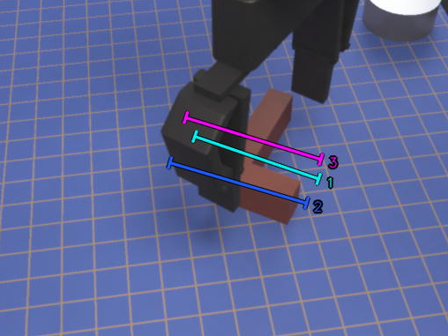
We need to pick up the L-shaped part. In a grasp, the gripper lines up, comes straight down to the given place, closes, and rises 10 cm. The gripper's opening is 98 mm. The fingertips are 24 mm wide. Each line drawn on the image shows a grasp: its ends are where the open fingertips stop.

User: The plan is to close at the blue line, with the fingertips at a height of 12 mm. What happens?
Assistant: It's held firmly, and lifts cleanly.
